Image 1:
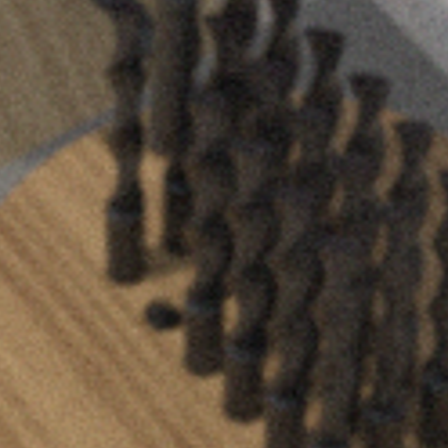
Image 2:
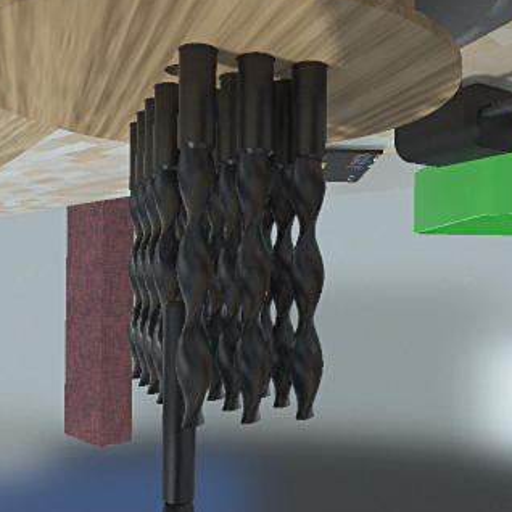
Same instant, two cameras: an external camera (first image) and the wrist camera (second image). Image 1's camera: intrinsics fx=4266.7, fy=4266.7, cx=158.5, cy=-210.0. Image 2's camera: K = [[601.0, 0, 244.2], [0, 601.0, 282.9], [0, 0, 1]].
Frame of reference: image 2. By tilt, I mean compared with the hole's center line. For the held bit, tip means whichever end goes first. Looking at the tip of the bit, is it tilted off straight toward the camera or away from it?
Toward
